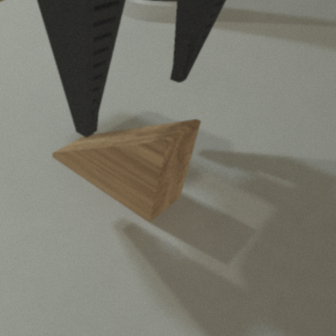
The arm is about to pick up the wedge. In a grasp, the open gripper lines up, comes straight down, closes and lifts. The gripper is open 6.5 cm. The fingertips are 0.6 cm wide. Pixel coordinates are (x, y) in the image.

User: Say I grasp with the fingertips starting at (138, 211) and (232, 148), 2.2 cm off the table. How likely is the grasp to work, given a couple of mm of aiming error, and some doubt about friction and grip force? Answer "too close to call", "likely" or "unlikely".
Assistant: unlikely
